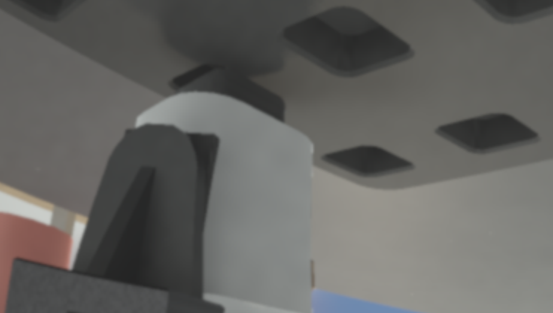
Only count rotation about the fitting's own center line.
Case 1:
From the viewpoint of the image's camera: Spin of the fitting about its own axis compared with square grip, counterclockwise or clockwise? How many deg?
25 deg counterclockwise
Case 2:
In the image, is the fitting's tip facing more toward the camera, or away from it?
Away
